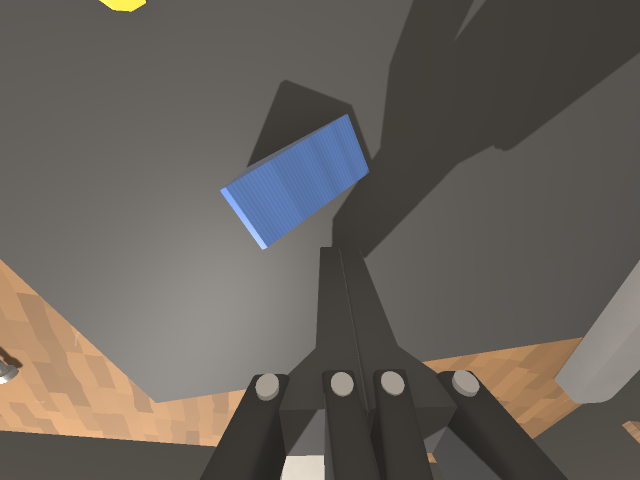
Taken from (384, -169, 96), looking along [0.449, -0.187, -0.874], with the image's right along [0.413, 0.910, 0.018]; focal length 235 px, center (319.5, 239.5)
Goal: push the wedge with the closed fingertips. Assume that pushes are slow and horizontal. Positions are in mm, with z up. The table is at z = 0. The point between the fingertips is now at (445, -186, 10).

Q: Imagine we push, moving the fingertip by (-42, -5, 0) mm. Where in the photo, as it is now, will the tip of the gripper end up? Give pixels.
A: (284, 187)

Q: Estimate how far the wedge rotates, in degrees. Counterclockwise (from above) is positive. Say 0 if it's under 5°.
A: -26

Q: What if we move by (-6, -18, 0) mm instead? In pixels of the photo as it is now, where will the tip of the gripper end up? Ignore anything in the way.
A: (296, 271)

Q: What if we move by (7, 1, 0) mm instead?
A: (346, 277)
